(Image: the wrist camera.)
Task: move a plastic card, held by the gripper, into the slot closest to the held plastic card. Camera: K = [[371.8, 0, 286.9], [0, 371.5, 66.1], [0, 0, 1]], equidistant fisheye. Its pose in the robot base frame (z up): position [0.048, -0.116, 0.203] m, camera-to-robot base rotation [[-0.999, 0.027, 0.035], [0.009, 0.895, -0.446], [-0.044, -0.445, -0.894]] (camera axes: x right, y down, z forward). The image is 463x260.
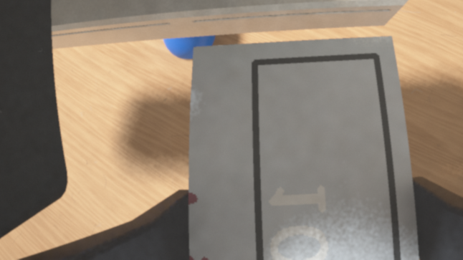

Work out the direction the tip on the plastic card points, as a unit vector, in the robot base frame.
[0.03, -1.00, 0.07]
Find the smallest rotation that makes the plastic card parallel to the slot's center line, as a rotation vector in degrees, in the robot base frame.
[-15, 0, 0]
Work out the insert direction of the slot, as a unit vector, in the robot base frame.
[0.03, -0.94, 0.33]
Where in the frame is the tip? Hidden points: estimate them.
(292, 41)
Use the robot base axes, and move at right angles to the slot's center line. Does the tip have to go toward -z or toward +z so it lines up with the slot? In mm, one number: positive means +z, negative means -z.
0.0
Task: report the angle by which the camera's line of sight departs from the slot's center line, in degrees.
75°
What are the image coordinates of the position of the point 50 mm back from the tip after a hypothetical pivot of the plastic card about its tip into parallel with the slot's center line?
(302, 227)
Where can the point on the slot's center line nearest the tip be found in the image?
(293, 41)
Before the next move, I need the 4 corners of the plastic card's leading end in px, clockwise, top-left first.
(198, 46), (387, 35), (386, 37), (199, 47)
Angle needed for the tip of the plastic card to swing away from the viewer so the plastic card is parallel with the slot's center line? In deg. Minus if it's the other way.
-15
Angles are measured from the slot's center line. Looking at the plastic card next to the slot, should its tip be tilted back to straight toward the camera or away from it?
Its tip should be tilted back toward the camera.
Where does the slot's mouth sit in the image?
(291, 14)
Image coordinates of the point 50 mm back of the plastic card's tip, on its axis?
(303, 236)
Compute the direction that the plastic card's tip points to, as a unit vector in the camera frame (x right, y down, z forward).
[-0.04, -0.92, 0.38]
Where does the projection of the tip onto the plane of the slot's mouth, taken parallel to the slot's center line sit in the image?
(291, 14)
